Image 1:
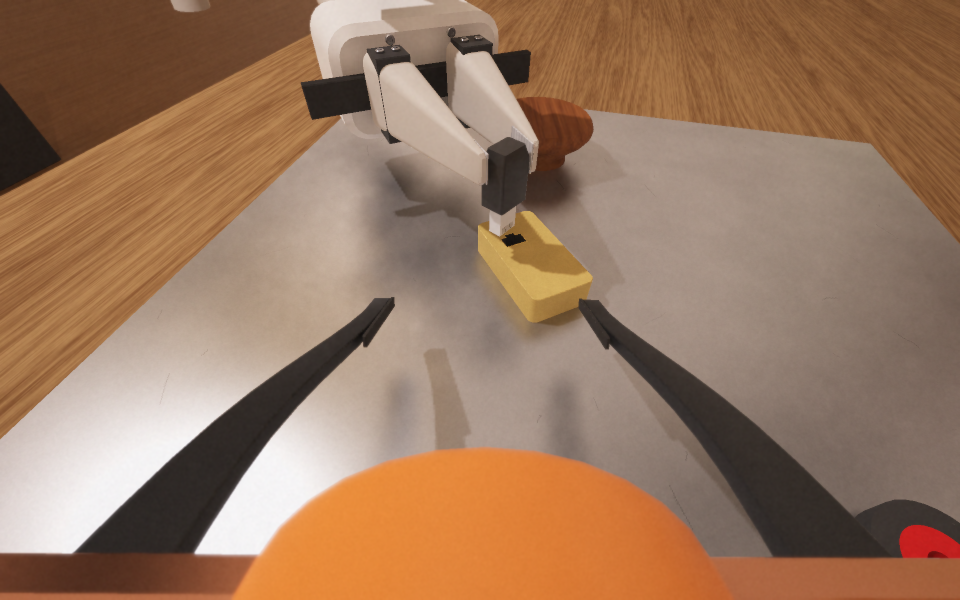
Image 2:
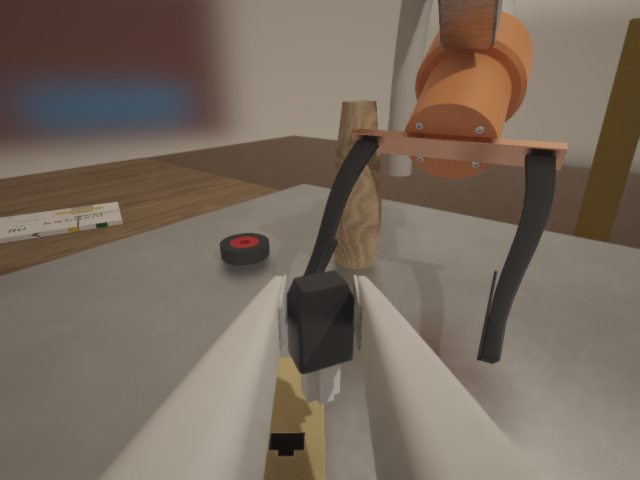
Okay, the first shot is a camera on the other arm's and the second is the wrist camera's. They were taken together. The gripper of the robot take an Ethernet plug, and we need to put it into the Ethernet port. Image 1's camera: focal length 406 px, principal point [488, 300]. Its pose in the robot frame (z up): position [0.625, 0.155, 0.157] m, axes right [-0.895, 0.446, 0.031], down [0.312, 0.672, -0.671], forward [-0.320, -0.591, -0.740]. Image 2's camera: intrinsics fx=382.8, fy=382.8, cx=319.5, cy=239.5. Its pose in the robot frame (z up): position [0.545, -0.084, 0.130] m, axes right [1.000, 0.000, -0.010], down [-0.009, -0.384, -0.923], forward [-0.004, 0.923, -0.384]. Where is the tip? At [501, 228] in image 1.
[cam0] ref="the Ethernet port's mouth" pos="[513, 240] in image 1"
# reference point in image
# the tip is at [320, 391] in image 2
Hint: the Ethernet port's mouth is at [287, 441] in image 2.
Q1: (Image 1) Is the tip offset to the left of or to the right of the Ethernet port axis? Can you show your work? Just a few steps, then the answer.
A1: Tip at [501, 228], Ethernet port at [513, 240]
Gap along the axis ≈ 16.0 mm
Pushed straight in, it lands at [500, 253]
Its miss has a component of 12.4 px to the left
Scale that way ≈ 1.89 px/mm
Offset = 12.4 / 1.89 = 6.6 mm
Answer: left

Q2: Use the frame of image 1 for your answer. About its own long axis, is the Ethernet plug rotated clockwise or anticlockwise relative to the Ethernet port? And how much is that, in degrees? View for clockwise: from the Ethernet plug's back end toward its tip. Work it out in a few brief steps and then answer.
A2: Across its tip, its midline runs from [495, 224] to [508, 232]
Matched to the Ethernet port, that would run from [497, 223] to [506, 233]
So it's rolled about 23° anticlockwise
Answer: anticlockwise, 23°

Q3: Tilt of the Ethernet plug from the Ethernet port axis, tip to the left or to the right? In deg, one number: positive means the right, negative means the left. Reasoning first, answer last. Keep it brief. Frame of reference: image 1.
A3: Tip at [501, 228]
30 mm back along its center line: [505, 173]
If it were straight, that would be at [505, 173]
The difference has a component of 0.7 px to the left
At about 2.29 px/mm, that's 0.7 / 2.29 = 0.3 mm
Its back end leans asin(0.3 / 30) = 1° that way, so its tip points to the right
Answer: 1

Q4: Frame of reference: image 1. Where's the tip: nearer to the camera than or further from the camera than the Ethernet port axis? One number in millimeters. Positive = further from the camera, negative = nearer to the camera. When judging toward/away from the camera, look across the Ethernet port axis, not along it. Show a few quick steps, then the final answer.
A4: Image 1: tip at [501, 228], Ethernet port at [513, 240]
Image 2: tip at [320, 391], Ethernet port at [287, 441]
Let g be the gap along the axis, d the offset away from image 1's camera, and s the offset to the right in image 1
s ≈ -6.6 mm
In image 1 it looks 5.1 mm out along the axis: 0.78 g + 0.63 d + 0.01 s = 5.1
In image 2 it looks 13.8 mm out along the axis: 0.64 g - 0.6 d + 0.48 s = 13.8
Solving: g = 15.8 mm, d = -11.4 mm
Answer: -11.4
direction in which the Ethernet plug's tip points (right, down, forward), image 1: [-0.02, 0.67, 0.74]
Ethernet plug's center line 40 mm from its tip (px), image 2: [320, 288]
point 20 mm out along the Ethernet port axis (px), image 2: [284, 396]
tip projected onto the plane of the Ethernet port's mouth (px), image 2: [320, 426]

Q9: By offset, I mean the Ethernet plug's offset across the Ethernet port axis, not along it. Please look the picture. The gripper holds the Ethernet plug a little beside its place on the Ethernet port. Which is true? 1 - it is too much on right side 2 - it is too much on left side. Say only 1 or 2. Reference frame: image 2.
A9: 1
